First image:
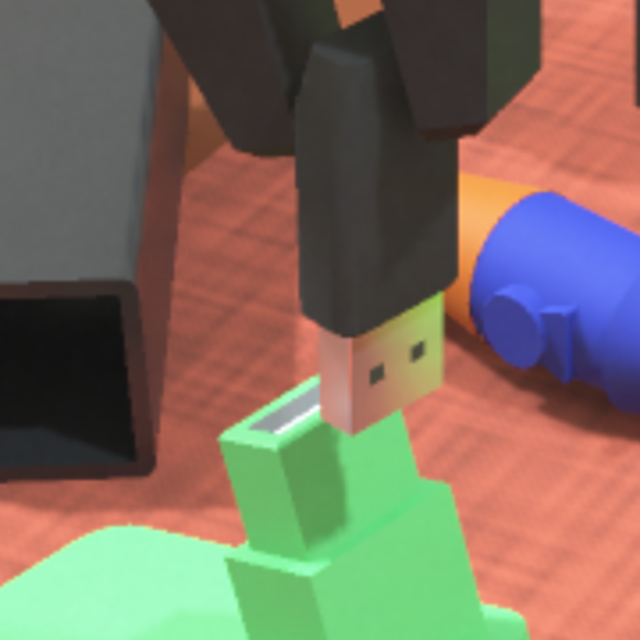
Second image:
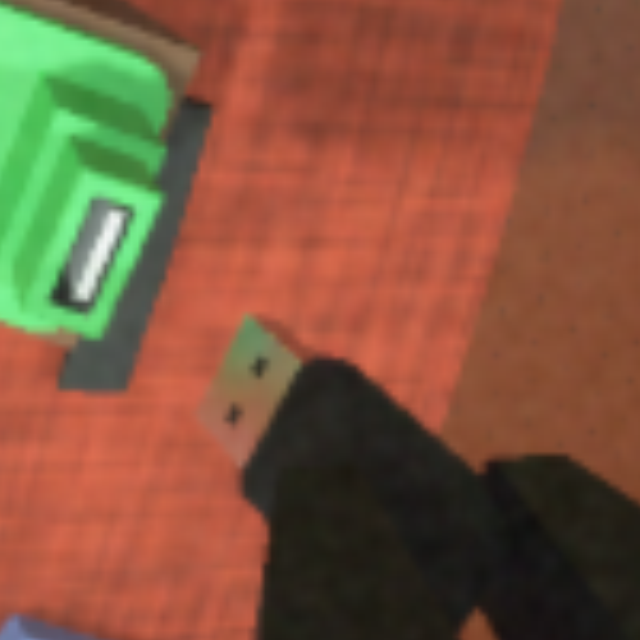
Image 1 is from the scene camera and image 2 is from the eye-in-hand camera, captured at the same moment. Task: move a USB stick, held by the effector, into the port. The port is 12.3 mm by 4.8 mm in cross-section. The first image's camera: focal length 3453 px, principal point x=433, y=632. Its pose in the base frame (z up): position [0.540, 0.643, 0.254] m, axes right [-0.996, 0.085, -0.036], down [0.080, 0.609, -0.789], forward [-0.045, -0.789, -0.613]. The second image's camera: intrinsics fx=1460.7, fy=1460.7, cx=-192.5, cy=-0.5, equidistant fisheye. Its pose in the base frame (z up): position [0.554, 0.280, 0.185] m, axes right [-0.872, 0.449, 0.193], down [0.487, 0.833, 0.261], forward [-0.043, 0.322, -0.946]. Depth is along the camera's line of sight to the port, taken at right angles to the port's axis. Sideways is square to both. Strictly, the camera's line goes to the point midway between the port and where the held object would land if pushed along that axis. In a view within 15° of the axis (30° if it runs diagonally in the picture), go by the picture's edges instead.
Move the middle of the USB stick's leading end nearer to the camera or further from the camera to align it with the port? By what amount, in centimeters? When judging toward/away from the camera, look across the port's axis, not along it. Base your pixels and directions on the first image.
Further, 1.6 cm
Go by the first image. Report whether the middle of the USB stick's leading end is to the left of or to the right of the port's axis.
Right
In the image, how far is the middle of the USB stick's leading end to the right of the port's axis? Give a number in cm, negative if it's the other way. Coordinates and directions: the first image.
+0.7
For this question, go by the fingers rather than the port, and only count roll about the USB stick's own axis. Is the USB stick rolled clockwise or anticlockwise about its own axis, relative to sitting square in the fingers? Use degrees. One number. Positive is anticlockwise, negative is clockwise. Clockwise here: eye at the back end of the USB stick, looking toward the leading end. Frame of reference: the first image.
-24
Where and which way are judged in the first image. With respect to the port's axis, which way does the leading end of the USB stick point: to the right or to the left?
Left
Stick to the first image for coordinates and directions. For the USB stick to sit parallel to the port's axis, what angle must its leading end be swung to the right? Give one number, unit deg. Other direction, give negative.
+11
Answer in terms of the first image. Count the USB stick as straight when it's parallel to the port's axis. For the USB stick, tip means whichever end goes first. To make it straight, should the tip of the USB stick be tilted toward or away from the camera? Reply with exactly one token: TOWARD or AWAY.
TOWARD
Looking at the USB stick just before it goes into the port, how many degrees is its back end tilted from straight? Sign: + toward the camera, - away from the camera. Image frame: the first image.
+14°
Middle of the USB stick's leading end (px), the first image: x=381, y=403
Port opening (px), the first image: x=304, y=404
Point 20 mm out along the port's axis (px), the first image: x=253, y=218
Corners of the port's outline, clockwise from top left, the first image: x=244, y=428, x=331, y=374, x=364, y=380, x=277, y=434
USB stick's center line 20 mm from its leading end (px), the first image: x=379, y=222
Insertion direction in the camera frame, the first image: [0.23, 0.87, 0.44]
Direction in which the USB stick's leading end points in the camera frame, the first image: [0.00, 0.78, 0.63]
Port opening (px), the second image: x=91, y=256
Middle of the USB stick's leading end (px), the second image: x=236, y=367
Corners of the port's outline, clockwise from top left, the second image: x=93, y=193, x=138, y=208, x=89, y=317, x=46, y=303
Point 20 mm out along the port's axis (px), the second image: x=120, y=335
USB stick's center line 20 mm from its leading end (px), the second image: x=340, y=472
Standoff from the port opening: 0.5 cm
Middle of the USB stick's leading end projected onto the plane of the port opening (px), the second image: x=226, y=348
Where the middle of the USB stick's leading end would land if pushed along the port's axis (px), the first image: x=393, y=447
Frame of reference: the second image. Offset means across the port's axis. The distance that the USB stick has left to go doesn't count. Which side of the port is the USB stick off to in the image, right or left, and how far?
Right, 9 mm
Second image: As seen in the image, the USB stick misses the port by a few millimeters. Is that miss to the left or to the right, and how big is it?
To the right, 9 mm
